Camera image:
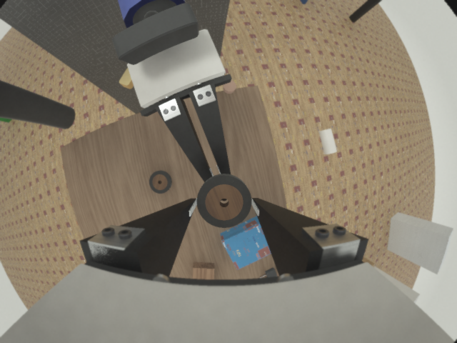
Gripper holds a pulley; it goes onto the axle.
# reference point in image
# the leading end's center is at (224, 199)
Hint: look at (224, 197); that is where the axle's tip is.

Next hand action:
It's lined up and straight, so guide it straight on.
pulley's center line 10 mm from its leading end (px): (224, 202)
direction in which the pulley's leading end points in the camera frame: [-0.01, -0.17, 0.99]

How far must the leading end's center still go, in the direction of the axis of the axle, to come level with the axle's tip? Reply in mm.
Can't tell exactly from nearly end-on: probably 3 to 22 mm. A side view would settle it.
